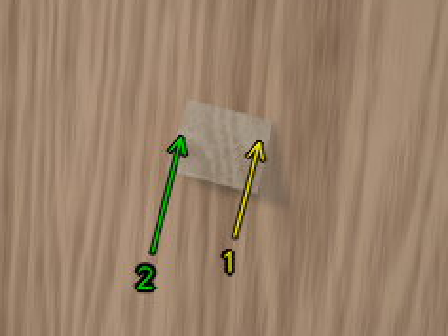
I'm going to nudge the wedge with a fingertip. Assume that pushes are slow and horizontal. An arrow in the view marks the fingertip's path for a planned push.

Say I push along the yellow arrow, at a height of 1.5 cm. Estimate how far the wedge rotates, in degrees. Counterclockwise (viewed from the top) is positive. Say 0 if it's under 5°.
45
